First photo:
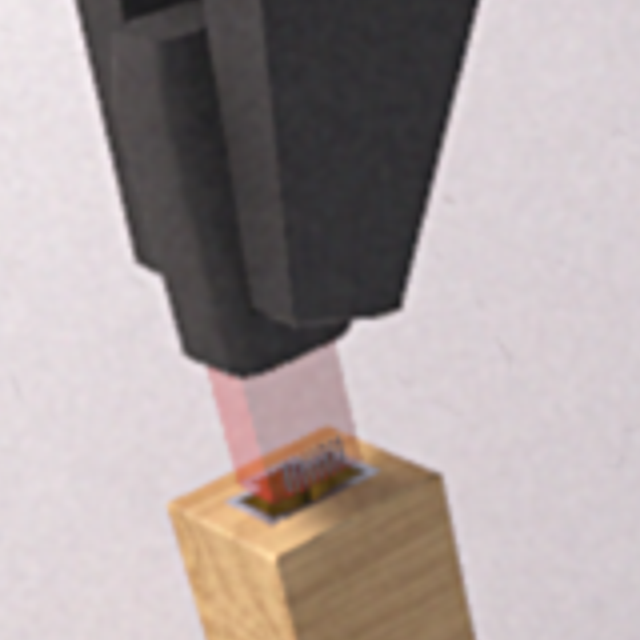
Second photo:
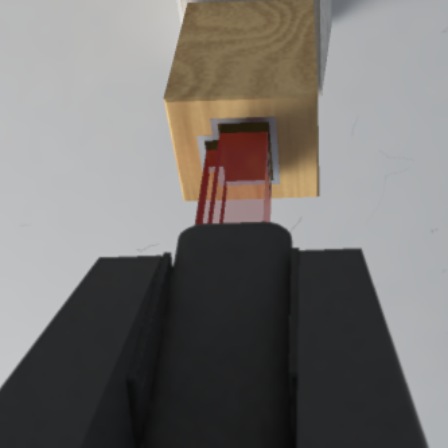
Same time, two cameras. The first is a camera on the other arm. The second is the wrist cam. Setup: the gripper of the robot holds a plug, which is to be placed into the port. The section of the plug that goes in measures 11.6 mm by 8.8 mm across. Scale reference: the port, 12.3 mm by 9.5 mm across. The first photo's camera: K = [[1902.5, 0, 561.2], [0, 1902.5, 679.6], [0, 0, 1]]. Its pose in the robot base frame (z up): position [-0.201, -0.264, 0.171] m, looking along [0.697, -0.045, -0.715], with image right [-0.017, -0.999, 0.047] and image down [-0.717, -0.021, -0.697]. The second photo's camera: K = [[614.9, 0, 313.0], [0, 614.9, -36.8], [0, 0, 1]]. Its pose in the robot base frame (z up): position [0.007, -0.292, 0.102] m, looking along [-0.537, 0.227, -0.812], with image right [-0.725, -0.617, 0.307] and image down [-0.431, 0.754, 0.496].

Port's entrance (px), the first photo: (302, 486)
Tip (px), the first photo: (301, 474)
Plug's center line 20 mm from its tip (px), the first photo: (256, 297)
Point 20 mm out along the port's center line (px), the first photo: (259, 311)
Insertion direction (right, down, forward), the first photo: [0.14, 0.82, 0.55]
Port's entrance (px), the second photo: (246, 152)
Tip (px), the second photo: (246, 159)
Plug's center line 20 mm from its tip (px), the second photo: (235, 298)
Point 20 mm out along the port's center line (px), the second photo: (235, 286)
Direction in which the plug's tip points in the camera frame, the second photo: [-0.03, -0.53, 0.85]
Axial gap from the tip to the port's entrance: 1.5 mm
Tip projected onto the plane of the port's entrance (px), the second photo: (247, 151)
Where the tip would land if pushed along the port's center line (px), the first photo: (304, 486)
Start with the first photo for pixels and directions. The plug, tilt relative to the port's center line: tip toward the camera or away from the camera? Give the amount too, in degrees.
0.0°
